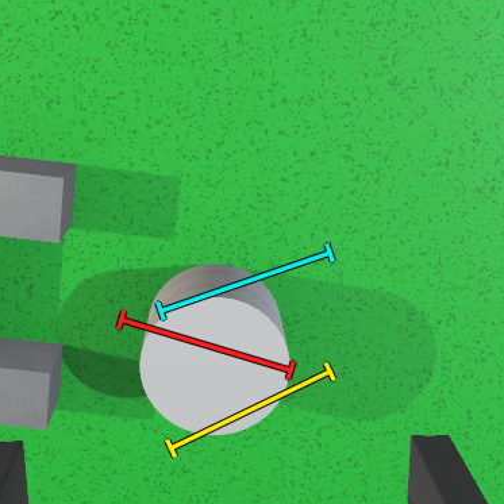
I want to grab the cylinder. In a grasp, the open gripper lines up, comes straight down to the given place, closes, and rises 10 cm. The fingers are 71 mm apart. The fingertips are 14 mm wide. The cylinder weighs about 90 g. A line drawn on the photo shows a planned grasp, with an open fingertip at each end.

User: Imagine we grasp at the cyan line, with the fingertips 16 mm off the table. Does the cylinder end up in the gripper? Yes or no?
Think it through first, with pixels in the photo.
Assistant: Open fingertips: (160, 311) and (329, 252)
Way in: a finger hits the cylinder at (150, 331).
Answer: No
